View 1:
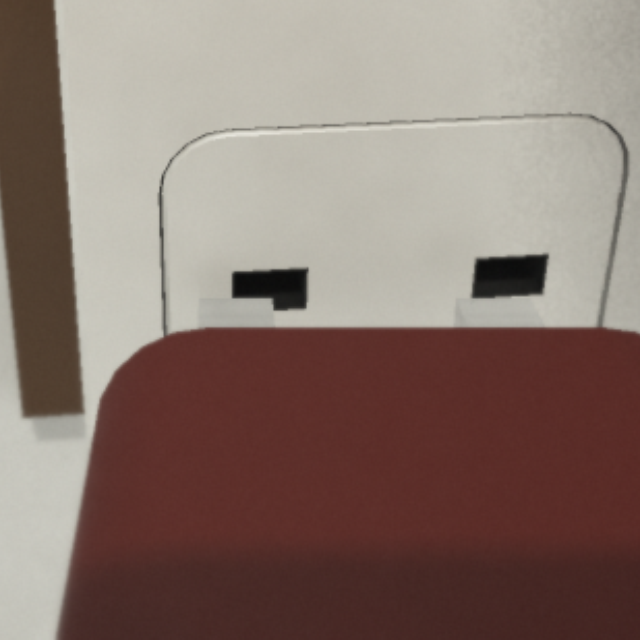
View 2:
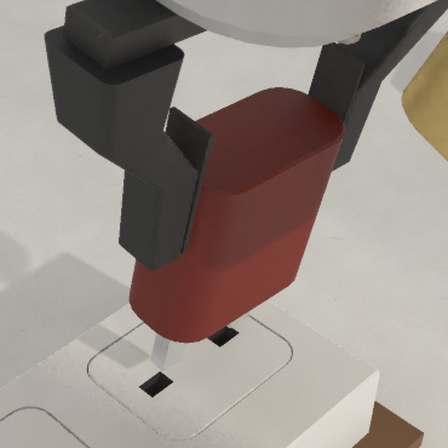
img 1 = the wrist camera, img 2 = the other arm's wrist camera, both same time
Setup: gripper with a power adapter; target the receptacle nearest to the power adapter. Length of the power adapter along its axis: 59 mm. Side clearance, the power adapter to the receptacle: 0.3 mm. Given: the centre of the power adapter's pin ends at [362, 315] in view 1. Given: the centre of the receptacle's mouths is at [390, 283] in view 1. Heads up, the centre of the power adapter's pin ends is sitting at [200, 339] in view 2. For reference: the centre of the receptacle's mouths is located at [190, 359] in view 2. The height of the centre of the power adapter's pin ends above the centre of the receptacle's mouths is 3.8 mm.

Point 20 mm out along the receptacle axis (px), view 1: [457, 456]
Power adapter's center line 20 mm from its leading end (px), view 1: [402, 474]
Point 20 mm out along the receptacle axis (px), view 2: [191, 295]
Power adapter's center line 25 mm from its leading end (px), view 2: [221, 261]
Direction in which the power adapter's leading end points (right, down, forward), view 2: [-0.13, 0.73, 0.67]
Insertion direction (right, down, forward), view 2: [0.03, 0.77, 0.64]
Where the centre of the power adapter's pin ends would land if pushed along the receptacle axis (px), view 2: [199, 351]
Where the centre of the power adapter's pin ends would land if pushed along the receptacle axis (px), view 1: [353, 288]
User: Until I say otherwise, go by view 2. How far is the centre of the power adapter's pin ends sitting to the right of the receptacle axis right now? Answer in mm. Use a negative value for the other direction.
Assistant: 2.1
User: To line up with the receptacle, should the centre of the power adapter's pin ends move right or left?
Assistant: Left
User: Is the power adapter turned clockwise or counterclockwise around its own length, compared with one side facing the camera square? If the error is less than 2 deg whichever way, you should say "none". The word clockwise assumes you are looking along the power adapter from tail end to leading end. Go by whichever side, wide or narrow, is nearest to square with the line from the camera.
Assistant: Clockwise
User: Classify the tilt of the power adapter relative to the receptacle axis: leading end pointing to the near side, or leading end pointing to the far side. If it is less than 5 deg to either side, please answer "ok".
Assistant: ok
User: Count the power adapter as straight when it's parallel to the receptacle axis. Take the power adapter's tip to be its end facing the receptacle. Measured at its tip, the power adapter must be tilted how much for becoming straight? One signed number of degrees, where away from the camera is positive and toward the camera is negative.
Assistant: -2°
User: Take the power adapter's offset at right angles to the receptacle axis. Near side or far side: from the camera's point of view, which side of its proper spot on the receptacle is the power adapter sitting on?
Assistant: Far side
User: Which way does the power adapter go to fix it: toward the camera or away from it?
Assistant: Toward the camera, 2.7 mm.
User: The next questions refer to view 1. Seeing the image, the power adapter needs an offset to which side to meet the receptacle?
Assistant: The right
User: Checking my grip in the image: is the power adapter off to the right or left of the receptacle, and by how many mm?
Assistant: Left, 3.3 mm
